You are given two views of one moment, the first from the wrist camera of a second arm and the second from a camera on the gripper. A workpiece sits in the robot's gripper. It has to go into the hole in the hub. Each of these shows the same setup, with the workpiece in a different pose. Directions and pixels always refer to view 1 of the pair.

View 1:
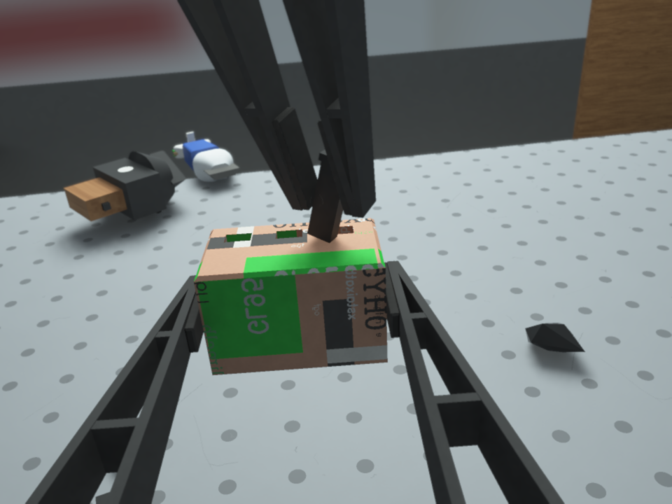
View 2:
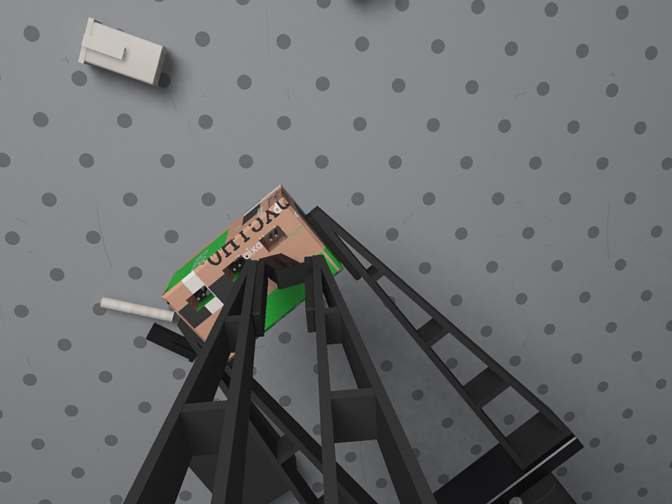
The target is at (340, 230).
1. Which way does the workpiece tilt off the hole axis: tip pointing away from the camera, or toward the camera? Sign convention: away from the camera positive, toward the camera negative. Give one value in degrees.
4
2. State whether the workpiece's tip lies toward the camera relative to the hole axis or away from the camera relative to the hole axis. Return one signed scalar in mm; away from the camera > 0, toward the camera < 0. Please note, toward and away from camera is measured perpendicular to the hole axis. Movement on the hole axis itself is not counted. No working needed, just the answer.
-5
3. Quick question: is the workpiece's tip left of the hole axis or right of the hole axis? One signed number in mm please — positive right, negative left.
-5
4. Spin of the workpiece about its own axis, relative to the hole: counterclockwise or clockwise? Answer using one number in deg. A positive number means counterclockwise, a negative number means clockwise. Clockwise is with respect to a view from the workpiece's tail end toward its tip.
-29
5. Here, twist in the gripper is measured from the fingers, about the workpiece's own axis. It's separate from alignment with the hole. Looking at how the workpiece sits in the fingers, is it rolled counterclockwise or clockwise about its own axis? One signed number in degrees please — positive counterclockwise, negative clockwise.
7

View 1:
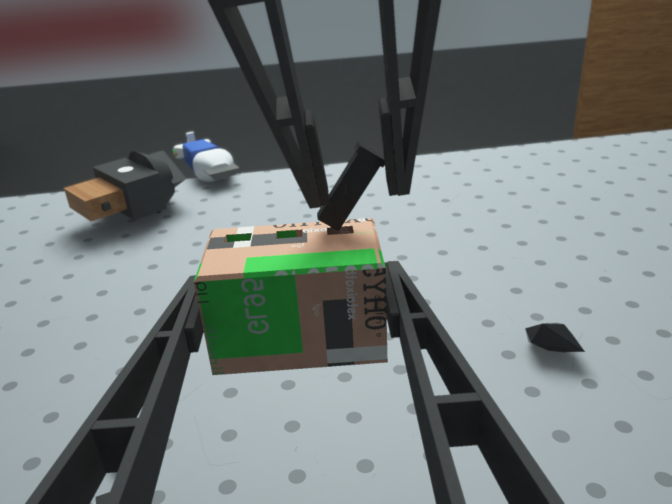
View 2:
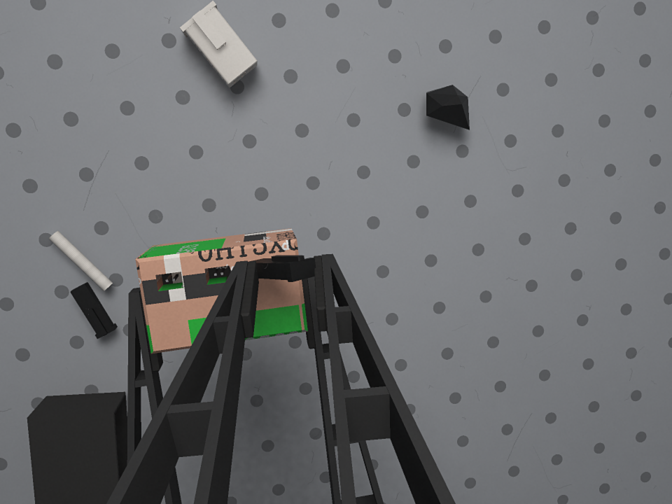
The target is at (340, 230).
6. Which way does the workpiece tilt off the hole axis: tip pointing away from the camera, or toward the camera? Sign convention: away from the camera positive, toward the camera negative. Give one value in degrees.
-4
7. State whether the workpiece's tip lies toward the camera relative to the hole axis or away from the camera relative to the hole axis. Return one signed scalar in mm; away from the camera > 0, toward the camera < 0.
1
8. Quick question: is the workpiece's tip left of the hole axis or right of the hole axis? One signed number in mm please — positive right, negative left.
-3
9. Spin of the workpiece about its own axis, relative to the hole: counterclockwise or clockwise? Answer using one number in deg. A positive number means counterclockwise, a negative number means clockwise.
0
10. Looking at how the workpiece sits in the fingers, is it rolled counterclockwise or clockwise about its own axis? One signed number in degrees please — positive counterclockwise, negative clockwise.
4

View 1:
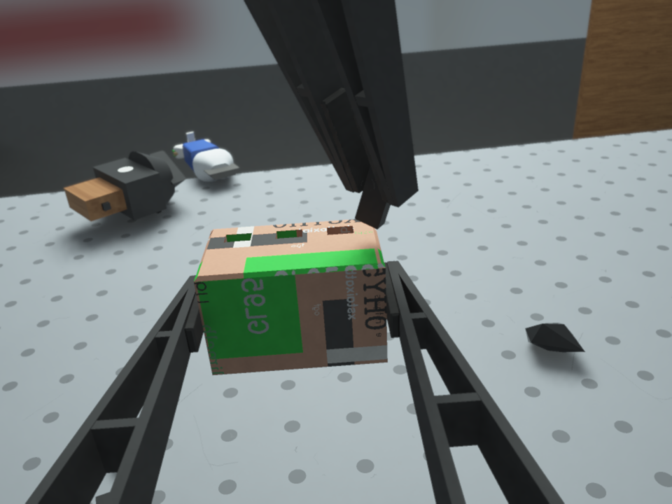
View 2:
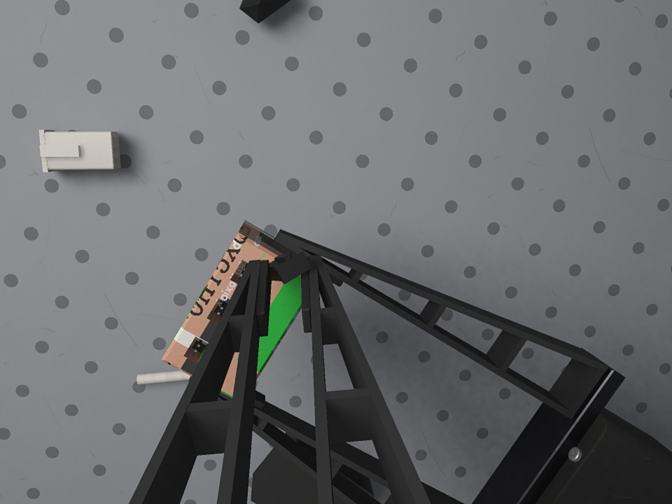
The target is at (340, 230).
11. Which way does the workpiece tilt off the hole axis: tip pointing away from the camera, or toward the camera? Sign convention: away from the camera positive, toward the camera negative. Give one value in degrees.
4
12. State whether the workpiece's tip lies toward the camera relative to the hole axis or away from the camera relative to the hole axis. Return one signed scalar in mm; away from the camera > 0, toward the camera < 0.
-7
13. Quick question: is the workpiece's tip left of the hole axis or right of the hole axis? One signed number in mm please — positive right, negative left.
8
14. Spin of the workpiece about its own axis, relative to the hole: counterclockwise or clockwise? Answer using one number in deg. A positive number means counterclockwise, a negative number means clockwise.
-30
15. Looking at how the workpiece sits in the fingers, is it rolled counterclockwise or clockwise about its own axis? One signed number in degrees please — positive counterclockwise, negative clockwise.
25

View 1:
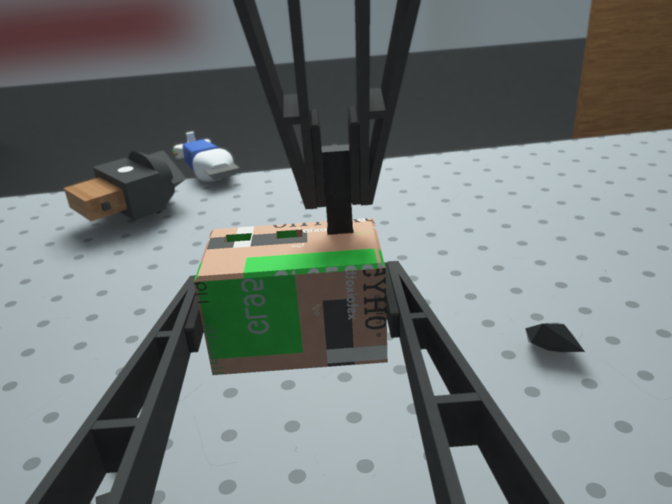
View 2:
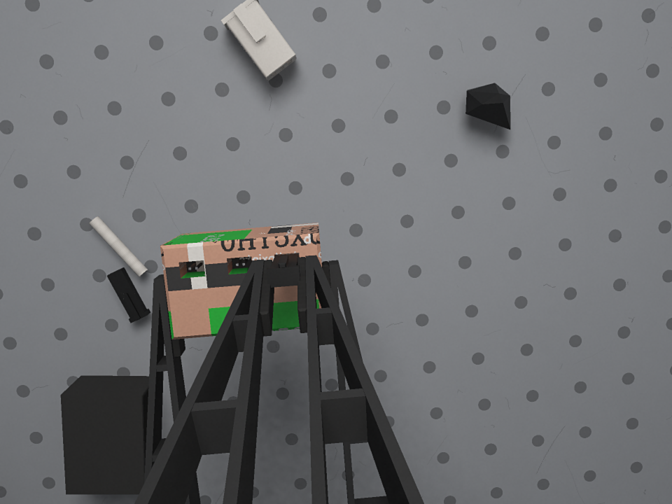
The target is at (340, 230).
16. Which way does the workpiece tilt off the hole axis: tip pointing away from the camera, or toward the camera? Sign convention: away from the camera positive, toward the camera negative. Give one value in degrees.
0
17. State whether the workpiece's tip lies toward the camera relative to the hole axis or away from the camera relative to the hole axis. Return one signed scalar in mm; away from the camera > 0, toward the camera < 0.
0
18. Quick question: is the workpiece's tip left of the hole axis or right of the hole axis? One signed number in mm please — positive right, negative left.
0
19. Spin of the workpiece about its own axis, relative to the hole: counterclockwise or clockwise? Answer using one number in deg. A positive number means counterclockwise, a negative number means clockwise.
0
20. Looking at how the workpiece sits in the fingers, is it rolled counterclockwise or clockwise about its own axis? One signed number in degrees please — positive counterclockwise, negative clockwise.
0

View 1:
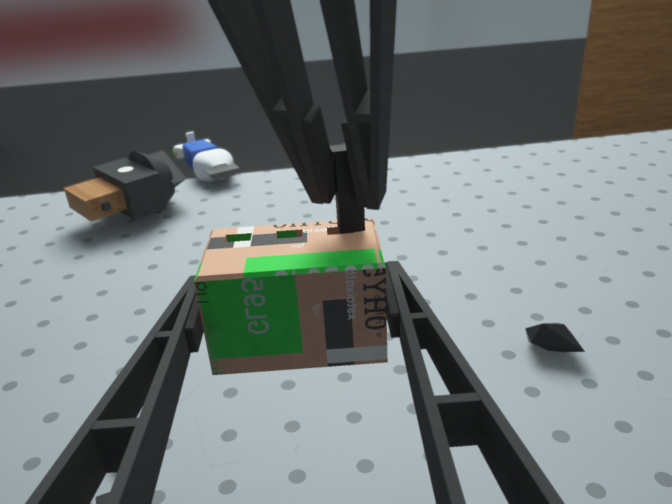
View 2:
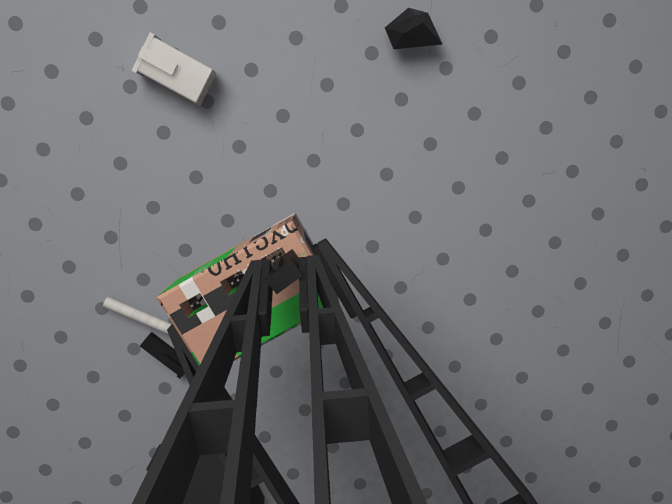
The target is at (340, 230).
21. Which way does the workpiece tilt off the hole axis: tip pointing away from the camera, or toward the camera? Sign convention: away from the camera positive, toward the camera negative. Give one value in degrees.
1
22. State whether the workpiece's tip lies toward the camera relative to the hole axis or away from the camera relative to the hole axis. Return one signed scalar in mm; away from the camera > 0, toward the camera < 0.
-2
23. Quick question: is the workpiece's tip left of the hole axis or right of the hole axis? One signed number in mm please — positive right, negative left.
3
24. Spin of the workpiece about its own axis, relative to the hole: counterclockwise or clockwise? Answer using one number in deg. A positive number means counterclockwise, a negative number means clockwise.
7
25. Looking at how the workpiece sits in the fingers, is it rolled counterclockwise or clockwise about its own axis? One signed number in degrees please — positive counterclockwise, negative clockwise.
32

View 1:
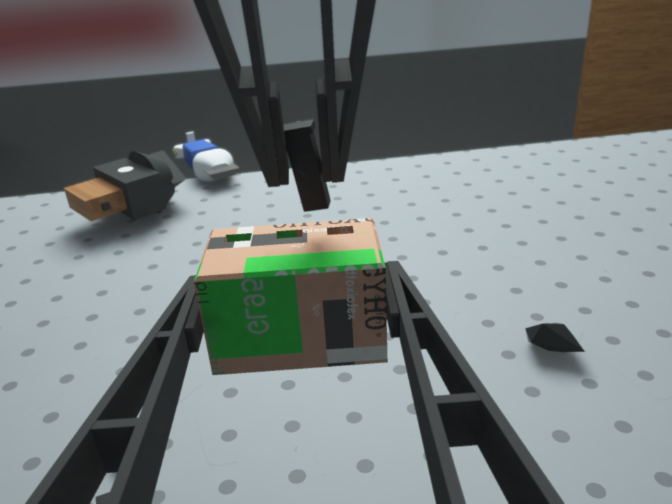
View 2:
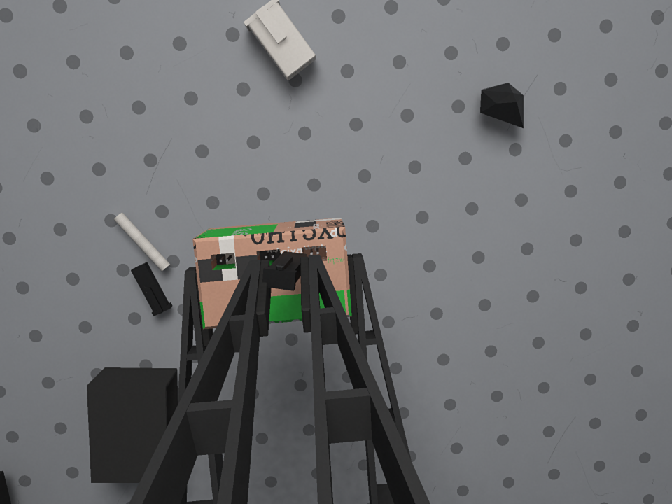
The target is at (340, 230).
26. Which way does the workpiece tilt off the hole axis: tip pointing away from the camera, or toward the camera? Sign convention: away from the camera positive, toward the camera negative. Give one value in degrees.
3
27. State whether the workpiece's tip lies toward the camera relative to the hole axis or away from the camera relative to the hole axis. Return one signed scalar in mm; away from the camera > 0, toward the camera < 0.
0
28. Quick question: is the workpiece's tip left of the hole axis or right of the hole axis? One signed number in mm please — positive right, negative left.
-6
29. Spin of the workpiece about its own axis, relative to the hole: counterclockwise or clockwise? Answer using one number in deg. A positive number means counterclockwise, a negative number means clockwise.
-10
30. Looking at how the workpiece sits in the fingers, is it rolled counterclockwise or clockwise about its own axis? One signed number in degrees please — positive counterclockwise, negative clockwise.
-10
